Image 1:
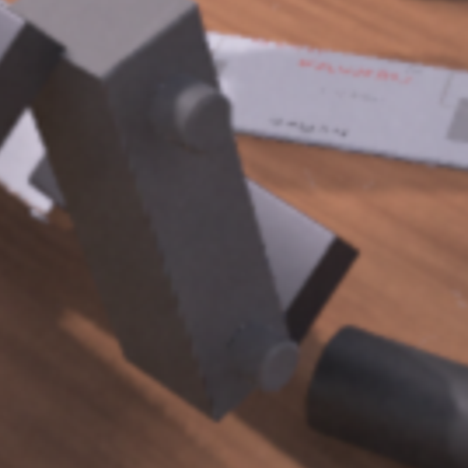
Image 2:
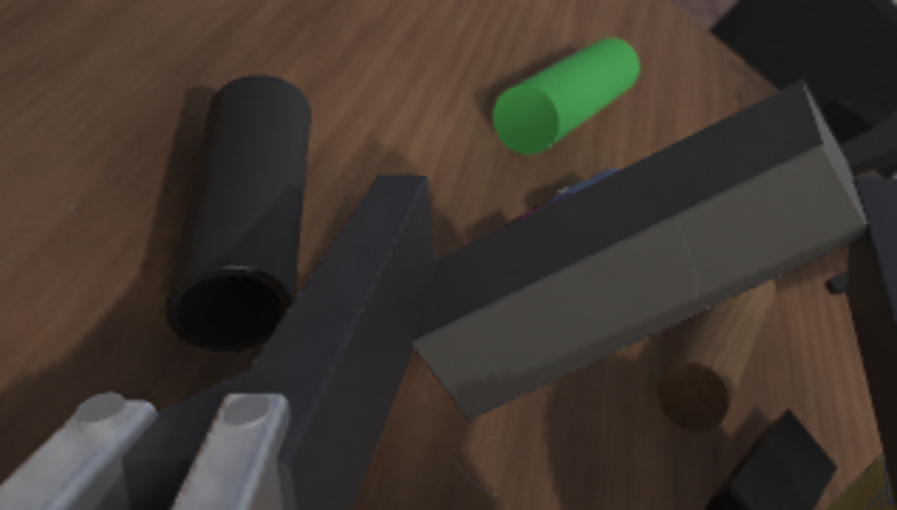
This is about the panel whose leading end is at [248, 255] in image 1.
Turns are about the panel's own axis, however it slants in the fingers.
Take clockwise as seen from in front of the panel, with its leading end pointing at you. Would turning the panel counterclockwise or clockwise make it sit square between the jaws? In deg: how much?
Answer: 28.0° counterclockwise
